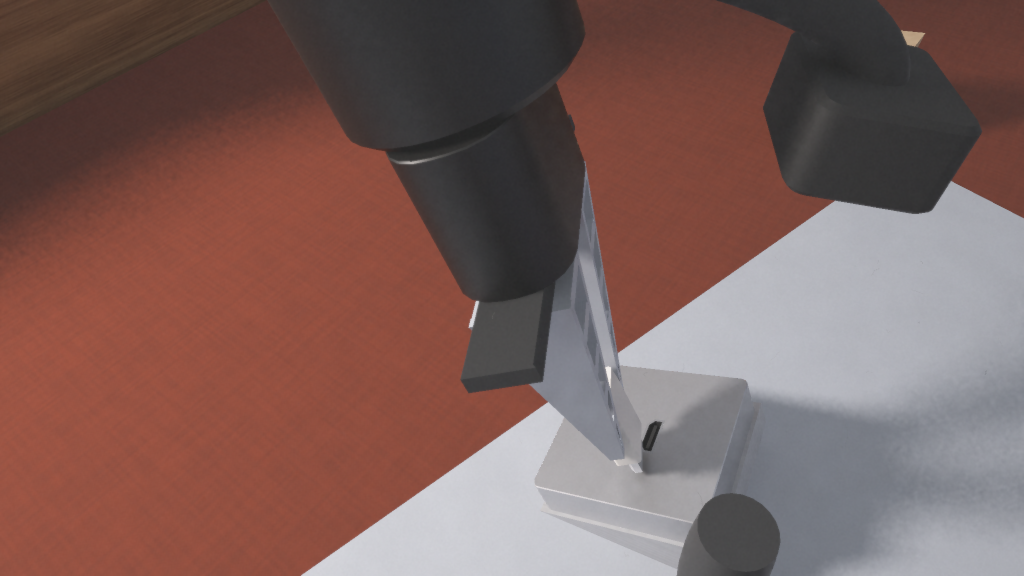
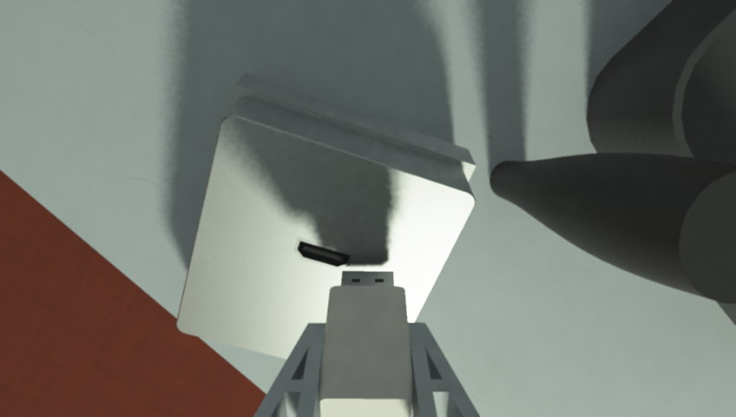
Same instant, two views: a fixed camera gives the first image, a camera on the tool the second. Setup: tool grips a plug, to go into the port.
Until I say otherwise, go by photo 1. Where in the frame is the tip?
[637, 457]
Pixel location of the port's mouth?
[651, 435]
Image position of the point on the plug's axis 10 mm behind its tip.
[628, 442]
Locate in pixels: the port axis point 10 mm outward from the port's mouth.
[644, 420]
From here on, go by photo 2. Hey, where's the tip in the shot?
[367, 276]
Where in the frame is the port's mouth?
[322, 255]
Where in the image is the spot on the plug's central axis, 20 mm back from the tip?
[367, 330]
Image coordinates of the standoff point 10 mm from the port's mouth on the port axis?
[319, 276]
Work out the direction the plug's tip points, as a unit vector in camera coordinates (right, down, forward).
[0.01, -0.53, 0.85]
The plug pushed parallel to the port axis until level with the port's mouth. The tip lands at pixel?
[367, 269]
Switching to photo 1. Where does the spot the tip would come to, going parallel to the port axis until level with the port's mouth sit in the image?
[639, 462]
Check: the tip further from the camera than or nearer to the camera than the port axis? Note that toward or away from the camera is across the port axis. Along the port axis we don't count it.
Nearer
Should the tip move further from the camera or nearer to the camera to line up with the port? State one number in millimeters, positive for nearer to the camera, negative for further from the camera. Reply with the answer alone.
-10.2
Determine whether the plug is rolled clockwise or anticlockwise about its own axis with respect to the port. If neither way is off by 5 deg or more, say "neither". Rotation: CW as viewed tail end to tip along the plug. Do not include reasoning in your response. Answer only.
Anticlockwise
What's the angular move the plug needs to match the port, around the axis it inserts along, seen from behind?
19.4 degrees clockwise
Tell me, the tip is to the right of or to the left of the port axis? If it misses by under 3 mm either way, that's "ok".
Left
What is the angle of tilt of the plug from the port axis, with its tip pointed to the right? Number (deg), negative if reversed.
3.3
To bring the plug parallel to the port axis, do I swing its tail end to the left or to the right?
Right
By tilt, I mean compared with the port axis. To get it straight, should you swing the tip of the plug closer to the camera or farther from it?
farther
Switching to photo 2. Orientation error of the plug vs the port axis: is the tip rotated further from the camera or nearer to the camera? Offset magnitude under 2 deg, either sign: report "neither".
Nearer
